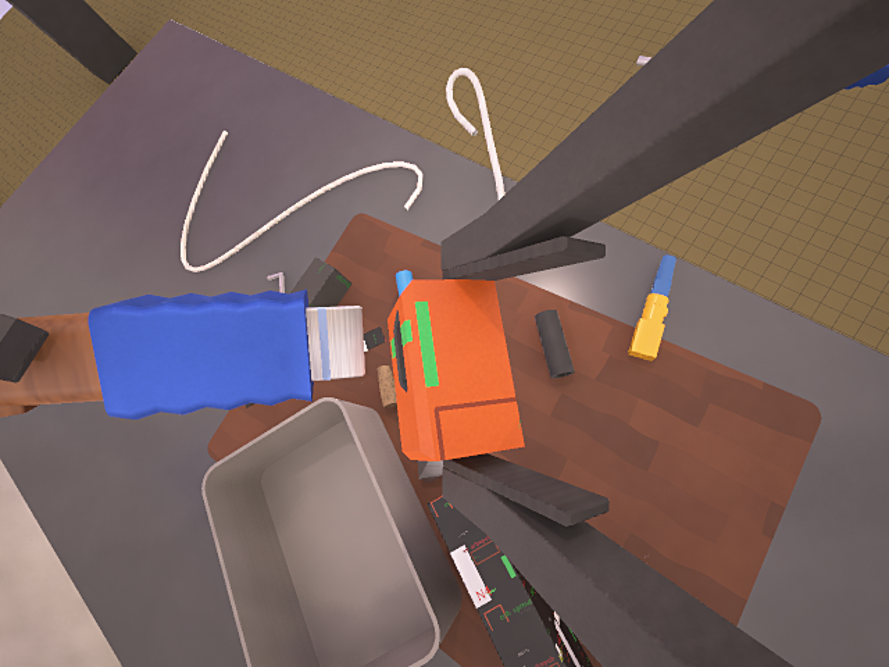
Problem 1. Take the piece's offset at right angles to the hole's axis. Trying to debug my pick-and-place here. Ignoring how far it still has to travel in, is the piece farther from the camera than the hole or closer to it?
Farther

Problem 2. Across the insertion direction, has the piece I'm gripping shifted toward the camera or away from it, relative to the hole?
It has shifted away from the camera.

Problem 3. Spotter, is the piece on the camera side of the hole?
No

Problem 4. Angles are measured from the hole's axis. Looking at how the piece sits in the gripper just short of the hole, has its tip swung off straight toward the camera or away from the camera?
Its tip has swung 3° toward the camera.

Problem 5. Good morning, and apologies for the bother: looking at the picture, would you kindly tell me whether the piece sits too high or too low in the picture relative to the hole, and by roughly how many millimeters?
Too high, by 4 mm
